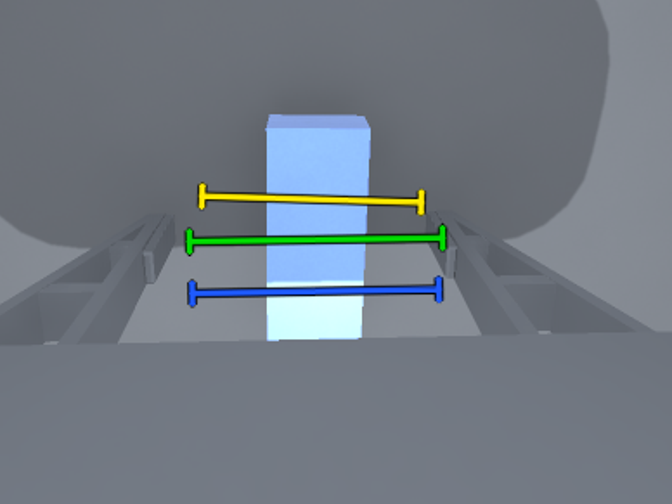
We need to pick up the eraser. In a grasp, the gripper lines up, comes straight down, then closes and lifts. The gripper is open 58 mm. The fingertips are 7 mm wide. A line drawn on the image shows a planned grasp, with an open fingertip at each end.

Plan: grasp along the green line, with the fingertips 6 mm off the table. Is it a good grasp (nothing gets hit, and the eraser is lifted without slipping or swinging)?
Yes
